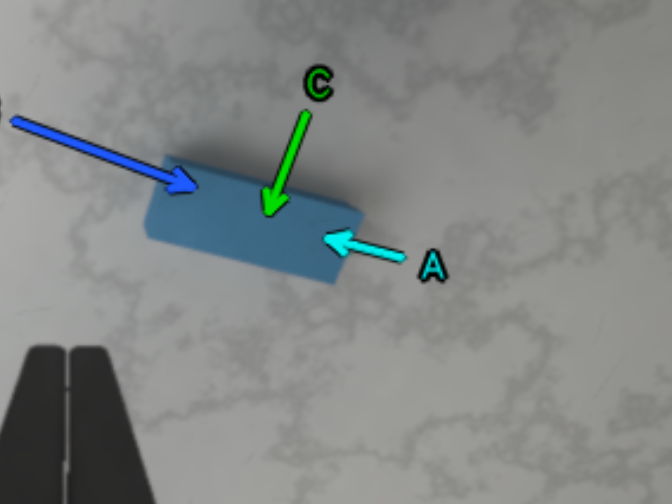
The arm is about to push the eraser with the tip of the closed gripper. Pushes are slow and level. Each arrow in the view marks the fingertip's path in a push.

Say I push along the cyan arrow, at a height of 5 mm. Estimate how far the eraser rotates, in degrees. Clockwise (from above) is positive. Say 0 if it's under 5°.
0
